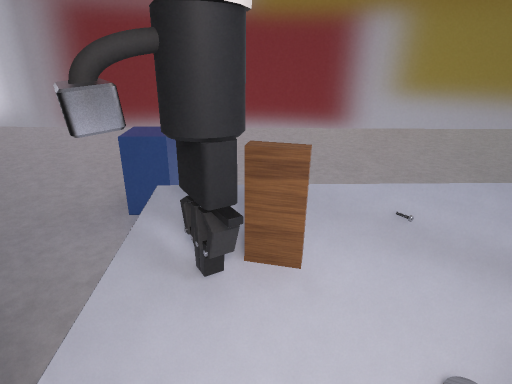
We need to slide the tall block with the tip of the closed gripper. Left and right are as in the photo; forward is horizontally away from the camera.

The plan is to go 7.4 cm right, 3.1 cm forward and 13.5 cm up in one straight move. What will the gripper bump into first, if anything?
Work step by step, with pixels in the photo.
Path of the gripper's tip: (209, 268) to (306, 95)
Height above the table: 1.3 cm to 14.8 cm
After 5.4 cm, a finger hits the tall block at (244, 167).
Answer: The tall block
